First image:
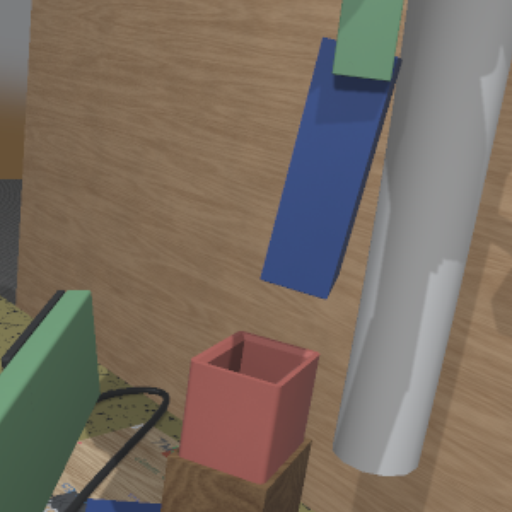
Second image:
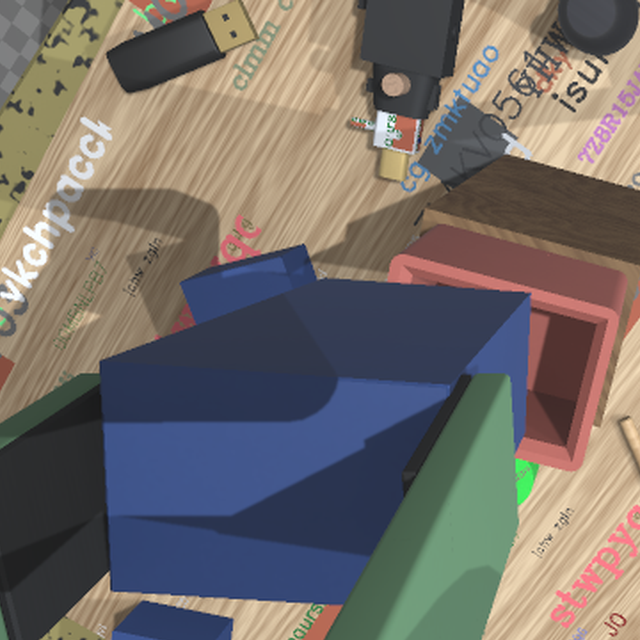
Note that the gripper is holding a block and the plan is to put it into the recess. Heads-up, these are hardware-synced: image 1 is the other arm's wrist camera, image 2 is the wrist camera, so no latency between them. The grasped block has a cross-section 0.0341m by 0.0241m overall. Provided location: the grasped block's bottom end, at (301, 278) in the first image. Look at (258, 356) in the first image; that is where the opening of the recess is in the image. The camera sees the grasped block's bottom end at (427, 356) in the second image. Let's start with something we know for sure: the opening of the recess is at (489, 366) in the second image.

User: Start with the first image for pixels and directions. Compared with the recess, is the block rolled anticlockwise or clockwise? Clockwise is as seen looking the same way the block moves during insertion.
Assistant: anticlockwise
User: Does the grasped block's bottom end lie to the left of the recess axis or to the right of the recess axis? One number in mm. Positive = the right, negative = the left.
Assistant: +11
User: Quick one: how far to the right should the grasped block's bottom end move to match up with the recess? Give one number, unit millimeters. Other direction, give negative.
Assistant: -11
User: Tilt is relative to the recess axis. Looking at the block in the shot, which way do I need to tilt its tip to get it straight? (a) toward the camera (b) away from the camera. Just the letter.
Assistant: a
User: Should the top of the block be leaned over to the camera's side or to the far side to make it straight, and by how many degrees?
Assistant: To the far side, 2 degrees.
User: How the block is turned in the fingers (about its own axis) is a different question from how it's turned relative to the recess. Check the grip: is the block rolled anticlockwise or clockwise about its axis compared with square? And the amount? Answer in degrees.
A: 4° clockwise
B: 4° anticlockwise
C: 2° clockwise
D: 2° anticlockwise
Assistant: A
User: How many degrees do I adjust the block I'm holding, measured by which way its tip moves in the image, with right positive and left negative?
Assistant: 5°
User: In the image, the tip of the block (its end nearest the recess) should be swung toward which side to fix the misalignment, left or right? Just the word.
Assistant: right
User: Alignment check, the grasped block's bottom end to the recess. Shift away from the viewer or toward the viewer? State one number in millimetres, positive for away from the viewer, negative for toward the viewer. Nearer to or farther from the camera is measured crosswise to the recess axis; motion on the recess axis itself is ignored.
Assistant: -4
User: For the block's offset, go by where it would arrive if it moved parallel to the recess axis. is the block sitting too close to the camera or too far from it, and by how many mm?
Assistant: too far from the camera, 4 mm
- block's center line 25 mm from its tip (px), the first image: (319, 212)
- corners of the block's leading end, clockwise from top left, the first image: (278, 259), (338, 277), (326, 300), (259, 280)
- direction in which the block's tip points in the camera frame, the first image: [-0.24, 0.90, 0.35]
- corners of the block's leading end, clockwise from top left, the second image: (325, 277), (531, 292), (525, 432), (325, 418)
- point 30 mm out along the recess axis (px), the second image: (462, 413)
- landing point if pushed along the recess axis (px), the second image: (460, 314)
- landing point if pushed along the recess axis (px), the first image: (287, 357)
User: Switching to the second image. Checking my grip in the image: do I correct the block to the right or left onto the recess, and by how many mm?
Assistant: Right, 5 mm
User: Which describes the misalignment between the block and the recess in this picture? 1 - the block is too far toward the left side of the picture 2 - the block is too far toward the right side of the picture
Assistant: 1
